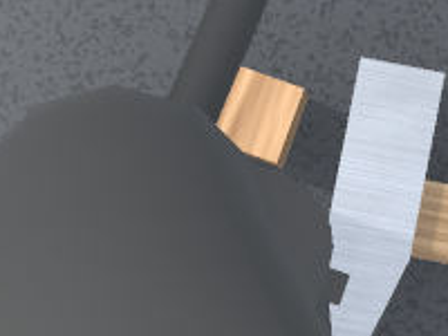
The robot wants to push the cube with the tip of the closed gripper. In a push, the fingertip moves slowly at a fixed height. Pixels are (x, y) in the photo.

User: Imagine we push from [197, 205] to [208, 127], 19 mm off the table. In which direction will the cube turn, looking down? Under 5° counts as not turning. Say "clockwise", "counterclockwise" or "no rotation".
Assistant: clockwise
